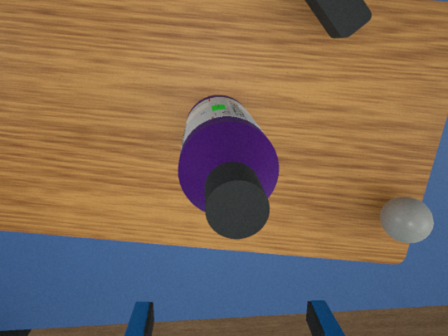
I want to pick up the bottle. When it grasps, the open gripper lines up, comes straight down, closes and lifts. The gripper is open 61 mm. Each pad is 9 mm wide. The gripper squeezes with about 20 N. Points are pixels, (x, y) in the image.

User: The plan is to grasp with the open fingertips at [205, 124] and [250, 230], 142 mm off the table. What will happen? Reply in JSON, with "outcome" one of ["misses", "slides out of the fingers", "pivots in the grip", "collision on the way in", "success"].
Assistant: {"outcome": "success"}
